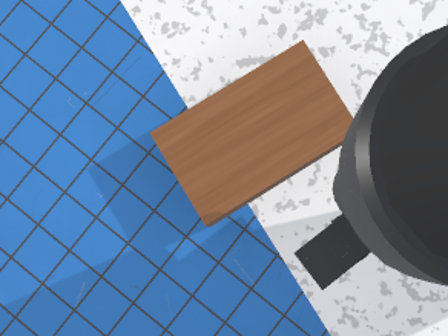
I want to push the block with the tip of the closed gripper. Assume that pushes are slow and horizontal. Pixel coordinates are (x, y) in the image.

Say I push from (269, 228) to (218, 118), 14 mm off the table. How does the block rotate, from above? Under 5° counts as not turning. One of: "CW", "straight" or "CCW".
CW
